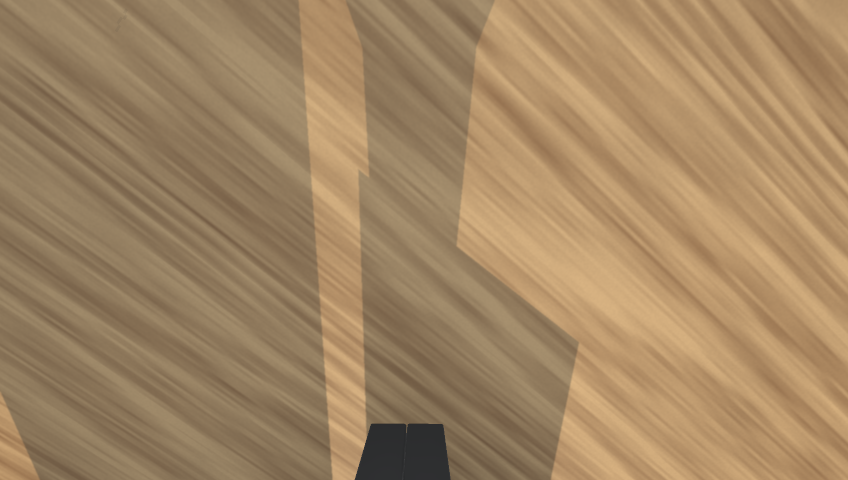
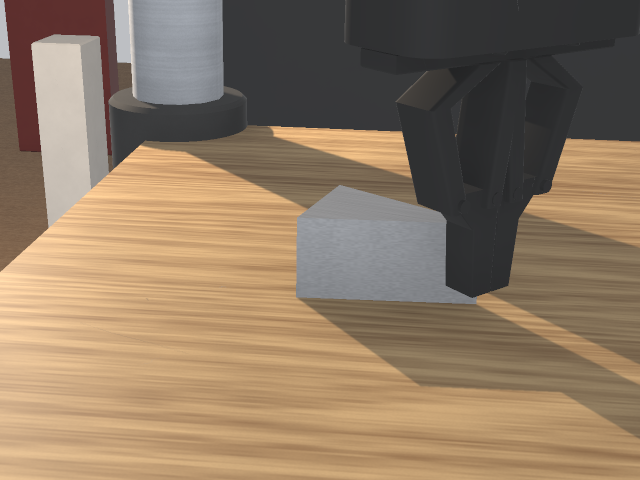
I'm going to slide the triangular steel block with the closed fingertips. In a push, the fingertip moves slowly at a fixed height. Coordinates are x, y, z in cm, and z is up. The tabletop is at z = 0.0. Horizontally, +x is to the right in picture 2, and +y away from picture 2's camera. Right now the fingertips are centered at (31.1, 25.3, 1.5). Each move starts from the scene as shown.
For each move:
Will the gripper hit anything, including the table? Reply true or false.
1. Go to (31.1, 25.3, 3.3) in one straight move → false
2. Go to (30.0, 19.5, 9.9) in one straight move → false
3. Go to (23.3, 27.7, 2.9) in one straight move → true
